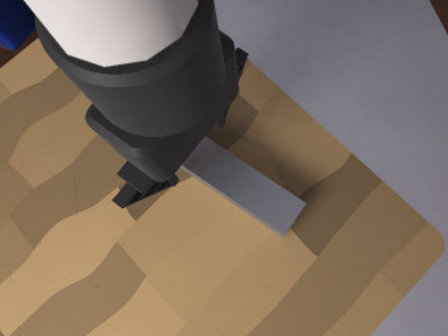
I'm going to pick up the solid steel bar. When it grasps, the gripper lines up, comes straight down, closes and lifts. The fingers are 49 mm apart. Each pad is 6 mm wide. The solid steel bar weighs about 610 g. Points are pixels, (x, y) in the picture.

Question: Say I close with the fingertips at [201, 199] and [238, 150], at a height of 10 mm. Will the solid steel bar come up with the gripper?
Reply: Yes.
